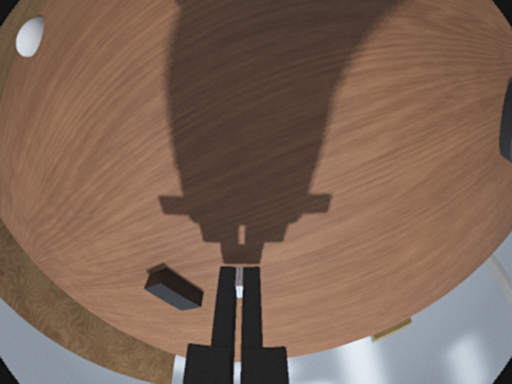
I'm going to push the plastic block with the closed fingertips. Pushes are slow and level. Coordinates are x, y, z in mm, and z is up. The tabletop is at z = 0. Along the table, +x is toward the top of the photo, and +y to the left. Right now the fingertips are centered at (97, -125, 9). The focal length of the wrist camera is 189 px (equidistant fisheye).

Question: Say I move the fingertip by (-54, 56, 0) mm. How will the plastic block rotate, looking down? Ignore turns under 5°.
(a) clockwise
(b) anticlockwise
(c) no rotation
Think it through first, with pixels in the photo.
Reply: The push goes from (240, 272) to (184, 300).
In the photo, it goes mostly left.
The center of mass is at (174, 291).
The push's line passes below the center of mass.
Pushing left, below the center of mass, turns it clockwise.
Answer: a

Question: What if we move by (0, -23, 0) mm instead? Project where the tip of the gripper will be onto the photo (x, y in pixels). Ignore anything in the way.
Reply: (274, 271)

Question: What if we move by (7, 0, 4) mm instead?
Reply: (239, 272)
